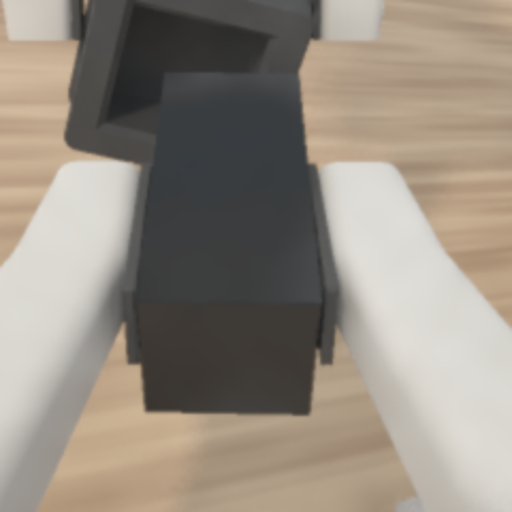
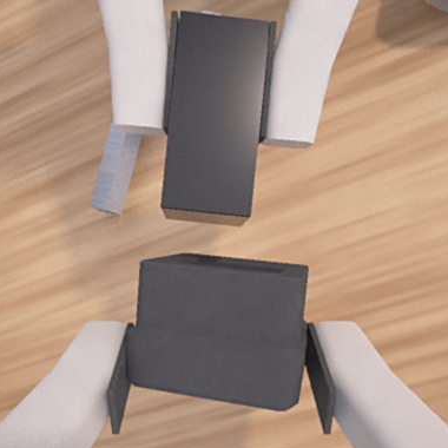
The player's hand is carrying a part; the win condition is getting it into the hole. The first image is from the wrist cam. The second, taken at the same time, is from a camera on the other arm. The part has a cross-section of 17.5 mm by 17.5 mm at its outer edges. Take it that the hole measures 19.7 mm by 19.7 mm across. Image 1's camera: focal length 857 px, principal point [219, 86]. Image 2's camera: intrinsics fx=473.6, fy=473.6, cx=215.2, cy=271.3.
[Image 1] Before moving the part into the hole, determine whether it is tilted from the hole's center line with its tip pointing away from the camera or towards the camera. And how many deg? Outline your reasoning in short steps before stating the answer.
Tip at [231, 125]
30 mm back along its center line: [228, 296]
If it were straight, that would be at [234, 269]
The difference has a component of 28.9 px away from the camera
At about 7.4 px/mm, that's 28.9 / 7.4 = 3.9 mm
Its rear end leans asin(3.9 / 30) = 7° that way, so its tip points towards the camera
Answer: Towards, 7°
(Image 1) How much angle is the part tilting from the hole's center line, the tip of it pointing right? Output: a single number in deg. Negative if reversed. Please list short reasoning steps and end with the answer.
Tip at [231, 125]
30 mm back along its center line: [228, 296]
If it were straight, that would be at [234, 269]
The difference has a component of 4.1 px left
At about 9.47 px/mm, that's 4.1 / 9.47 = 0.4 mm
Its rear end leans asin(0.4 / 30) = 1° that way, so its tip points right
Answer: 1
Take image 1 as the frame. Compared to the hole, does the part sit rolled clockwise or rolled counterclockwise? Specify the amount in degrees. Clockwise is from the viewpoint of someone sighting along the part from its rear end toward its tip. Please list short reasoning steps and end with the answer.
Across its tip, its midline runs from [167, 124] to [296, 126]
Matched to the hole, that would run from [168, 111] to [292, 139]
So it's rolled about 15° counterclockwise
Answer: Counterclockwise, 15°
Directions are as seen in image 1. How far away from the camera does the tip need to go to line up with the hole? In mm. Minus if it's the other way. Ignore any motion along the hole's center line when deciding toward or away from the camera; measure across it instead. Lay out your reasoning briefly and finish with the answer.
Image 1: tip at [231, 125], hole at [184, 85]
Image 2: tip at [204, 218], hole at [232, 263]
Let g be the gap along the axis, d the offset away from image 1's camera, and s the offset to the right in image 1
s ≈ 6.7 mm
In image 1 it looks 4.9 mm out along the axis: 0.46 g + 0.89 d - 0.05 s = 4.9
In image 2 it looks 8.8 mm out along the axis: 1.0 g + 0.09 d = 8.8
Solving: g = 8.7 mm, d = 1.4 mm
Answer: -1.4
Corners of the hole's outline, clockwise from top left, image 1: [133, 6], [270, 41], [232, 156], [103, 126]
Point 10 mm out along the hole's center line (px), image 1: [181, 119]
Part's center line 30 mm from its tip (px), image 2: [218, 77]
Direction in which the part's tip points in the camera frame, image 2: [-0.10, 0.99, -0.02]
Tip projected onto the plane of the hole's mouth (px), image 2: [201, 259]
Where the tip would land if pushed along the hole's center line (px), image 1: [230, 95]
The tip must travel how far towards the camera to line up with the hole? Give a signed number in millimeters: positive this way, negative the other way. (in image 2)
1.3
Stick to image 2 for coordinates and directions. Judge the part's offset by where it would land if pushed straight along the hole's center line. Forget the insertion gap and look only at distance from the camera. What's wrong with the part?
Too far from the camera.
